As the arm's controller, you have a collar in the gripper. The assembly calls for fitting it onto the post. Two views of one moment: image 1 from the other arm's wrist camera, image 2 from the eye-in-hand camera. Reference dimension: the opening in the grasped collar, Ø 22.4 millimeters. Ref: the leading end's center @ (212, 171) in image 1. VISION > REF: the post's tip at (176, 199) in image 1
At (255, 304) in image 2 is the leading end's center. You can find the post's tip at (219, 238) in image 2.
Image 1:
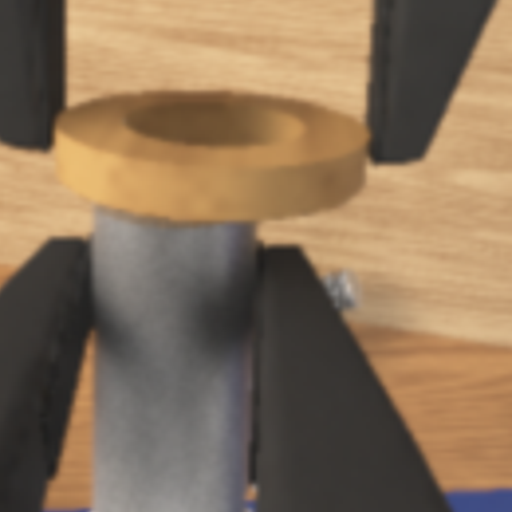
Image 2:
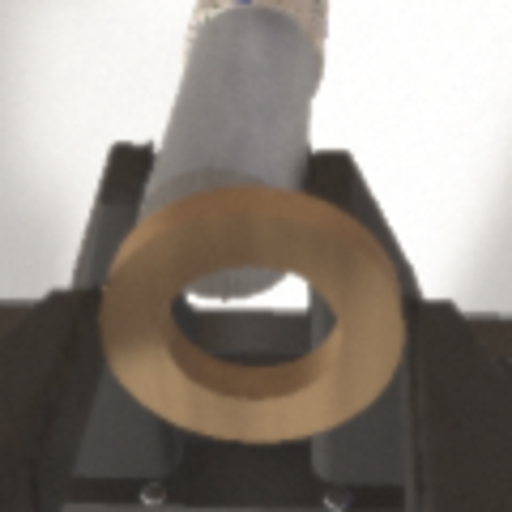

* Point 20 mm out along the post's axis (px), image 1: (178, 50)
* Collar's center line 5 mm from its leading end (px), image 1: (214, 132)
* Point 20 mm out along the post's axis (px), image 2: (200, 340)
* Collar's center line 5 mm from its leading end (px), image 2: (252, 330)

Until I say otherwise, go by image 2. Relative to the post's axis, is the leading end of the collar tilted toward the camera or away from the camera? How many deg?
0 degrees
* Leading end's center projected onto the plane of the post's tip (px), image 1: (211, 216)
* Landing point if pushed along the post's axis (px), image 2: (258, 276)
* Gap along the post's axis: 6 mm

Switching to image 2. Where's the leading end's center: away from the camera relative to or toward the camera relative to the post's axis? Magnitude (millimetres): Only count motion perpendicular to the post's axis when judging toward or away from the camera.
5 mm away

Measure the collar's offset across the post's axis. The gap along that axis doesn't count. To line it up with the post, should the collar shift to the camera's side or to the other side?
the camera's side
